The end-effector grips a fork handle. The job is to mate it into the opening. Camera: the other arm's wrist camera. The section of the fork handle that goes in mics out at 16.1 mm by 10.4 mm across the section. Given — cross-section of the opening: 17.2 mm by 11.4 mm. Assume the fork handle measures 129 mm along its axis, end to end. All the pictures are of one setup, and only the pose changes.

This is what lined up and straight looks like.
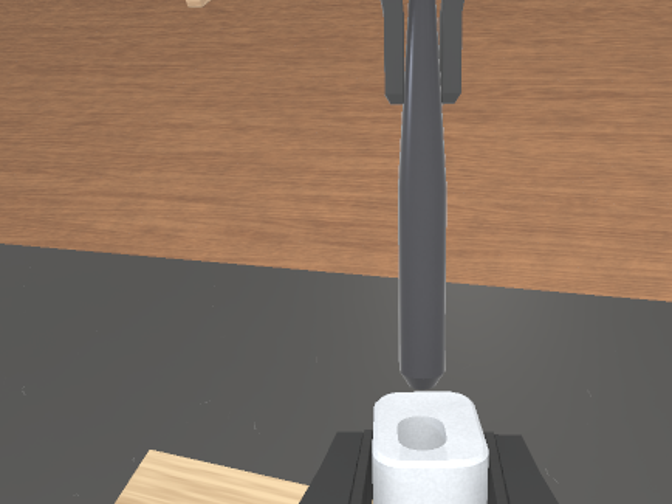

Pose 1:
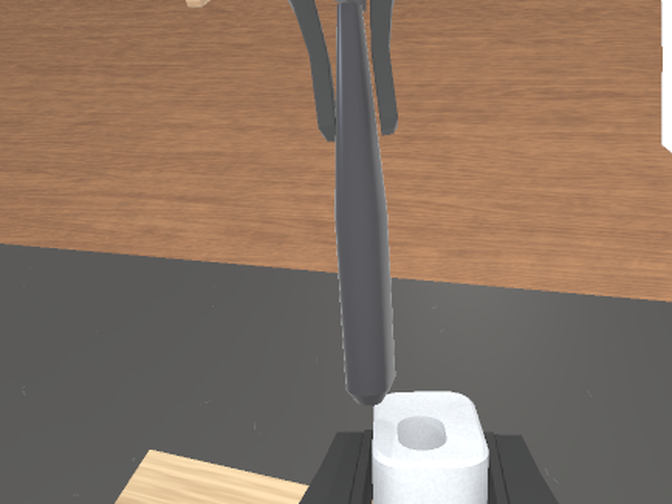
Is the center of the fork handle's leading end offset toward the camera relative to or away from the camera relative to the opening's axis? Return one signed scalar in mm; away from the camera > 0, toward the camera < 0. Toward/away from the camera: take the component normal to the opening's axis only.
+6.2
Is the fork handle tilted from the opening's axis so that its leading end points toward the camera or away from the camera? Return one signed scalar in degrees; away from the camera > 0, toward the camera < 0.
0
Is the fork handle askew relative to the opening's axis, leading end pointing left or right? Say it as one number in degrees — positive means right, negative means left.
+2
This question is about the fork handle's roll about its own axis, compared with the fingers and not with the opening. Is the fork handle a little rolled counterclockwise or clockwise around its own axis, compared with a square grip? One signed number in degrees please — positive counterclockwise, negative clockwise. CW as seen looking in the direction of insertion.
-16
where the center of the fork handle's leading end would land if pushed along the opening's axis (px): [372, 420]
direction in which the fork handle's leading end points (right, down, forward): [0.05, 0.98, 0.20]
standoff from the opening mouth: 6.2 mm

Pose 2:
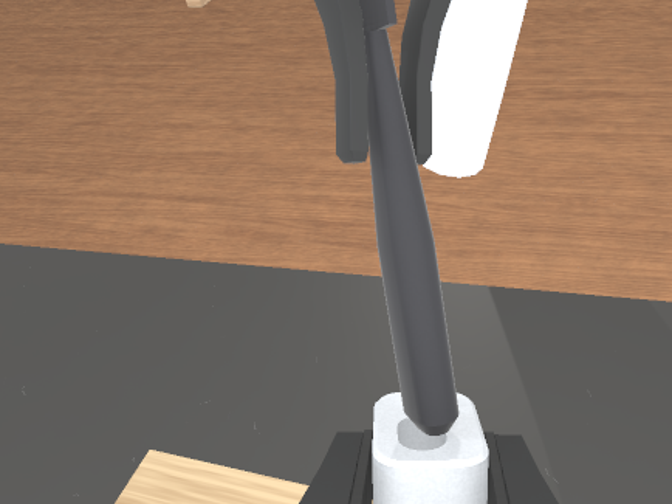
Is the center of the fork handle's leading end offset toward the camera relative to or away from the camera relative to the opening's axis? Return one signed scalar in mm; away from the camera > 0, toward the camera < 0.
+1.4
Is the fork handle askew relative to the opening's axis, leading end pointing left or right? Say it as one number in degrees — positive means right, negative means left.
+8
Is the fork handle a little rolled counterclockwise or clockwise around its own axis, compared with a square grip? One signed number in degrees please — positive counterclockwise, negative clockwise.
0
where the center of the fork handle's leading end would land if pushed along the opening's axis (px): [433, 429]
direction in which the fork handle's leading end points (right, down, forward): [0.15, 0.97, 0.19]
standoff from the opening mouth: 0.7 mm

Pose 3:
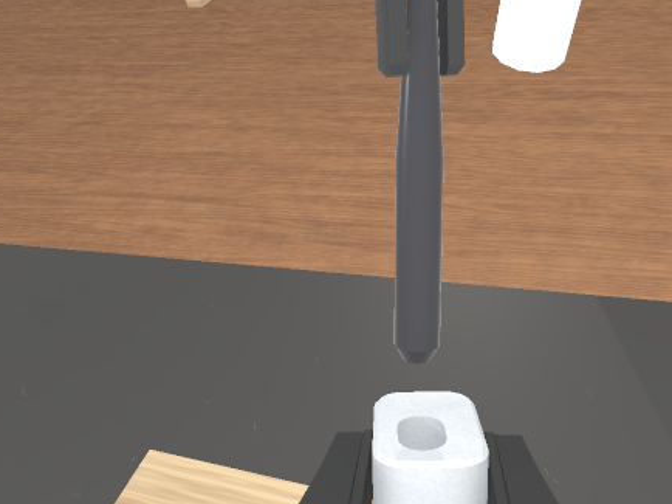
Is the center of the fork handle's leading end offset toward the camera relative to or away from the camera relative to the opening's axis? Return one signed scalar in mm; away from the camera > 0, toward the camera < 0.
+1.2
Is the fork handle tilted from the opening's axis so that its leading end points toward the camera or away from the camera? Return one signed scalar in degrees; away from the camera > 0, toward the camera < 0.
0
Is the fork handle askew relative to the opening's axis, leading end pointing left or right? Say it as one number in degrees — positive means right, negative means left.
-1
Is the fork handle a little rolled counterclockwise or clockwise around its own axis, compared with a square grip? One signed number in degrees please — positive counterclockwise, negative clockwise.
-22
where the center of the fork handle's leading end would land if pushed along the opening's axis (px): [416, 429]
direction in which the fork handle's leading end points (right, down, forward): [-0.01, 0.98, 0.20]
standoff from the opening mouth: 18.7 mm

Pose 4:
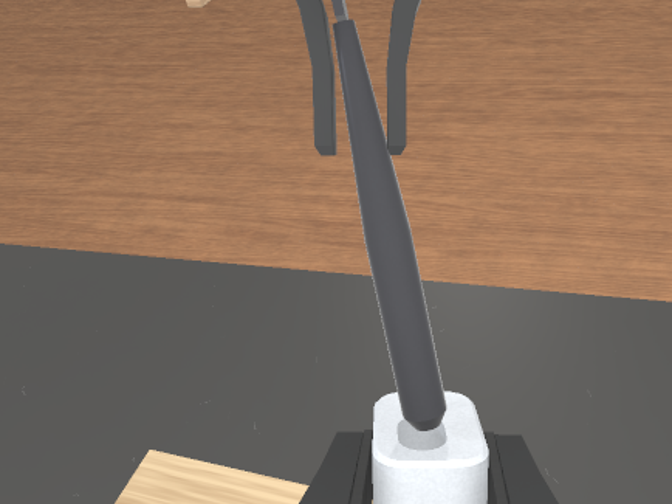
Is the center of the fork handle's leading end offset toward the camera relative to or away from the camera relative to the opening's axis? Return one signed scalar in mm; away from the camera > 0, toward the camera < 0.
-1.0
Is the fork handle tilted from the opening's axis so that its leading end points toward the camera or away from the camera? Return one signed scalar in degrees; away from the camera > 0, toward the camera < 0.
-1
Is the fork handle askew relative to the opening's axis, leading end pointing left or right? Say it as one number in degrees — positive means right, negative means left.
+11
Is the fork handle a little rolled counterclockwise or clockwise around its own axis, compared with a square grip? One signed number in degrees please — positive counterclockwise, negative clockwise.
0
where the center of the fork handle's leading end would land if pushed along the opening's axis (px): [427, 434]
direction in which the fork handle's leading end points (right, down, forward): [0.20, 0.96, 0.18]
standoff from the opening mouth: 3.3 mm

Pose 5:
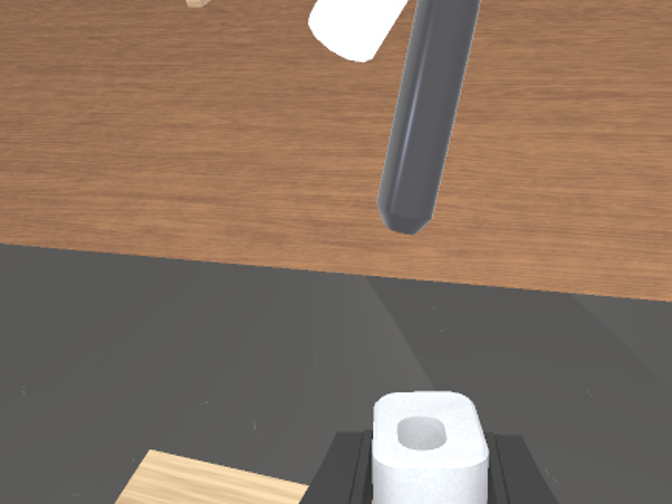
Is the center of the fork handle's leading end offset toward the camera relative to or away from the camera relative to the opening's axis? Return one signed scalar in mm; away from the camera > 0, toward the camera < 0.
-6.1
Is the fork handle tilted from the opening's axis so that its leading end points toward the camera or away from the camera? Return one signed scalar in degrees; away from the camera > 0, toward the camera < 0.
+1
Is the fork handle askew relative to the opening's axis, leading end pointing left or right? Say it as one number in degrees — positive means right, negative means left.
-12
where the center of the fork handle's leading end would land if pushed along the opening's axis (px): [401, 445]
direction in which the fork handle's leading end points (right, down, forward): [-0.21, 0.95, 0.22]
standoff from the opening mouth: 50.1 mm

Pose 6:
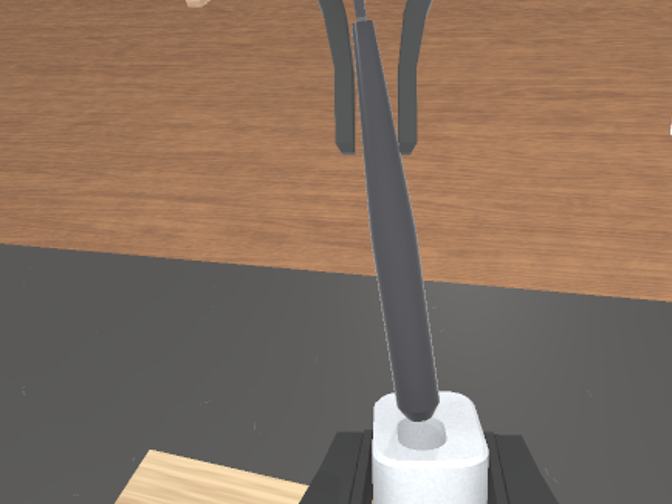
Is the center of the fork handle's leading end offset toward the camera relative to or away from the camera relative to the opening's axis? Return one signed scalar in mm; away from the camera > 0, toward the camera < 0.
+4.8
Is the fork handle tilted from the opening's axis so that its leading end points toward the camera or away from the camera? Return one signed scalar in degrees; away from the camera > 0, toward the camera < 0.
+1
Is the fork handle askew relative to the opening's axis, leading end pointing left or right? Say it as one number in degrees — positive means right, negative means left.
+8
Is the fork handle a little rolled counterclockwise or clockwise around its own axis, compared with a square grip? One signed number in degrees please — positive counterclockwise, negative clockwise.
0
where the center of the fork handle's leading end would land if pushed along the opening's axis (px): [419, 422]
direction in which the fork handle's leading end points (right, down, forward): [0.14, 0.97, 0.21]
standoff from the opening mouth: 2.8 mm

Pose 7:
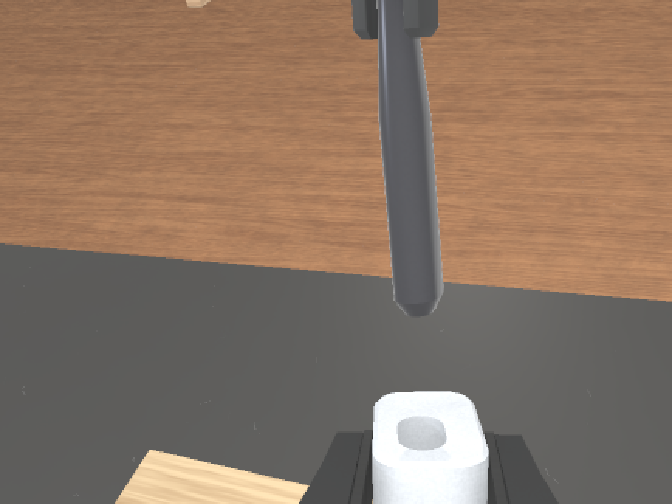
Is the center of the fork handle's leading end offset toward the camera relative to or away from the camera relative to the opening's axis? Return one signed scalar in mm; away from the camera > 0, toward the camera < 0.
+7.2
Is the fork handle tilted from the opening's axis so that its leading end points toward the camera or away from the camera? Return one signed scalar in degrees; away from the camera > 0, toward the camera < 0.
-1
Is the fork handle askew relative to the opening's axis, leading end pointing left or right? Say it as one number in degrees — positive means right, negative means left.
+4
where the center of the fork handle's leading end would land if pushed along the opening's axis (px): [420, 418]
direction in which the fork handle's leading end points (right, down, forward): [0.08, 0.98, 0.17]
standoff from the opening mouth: 27.7 mm
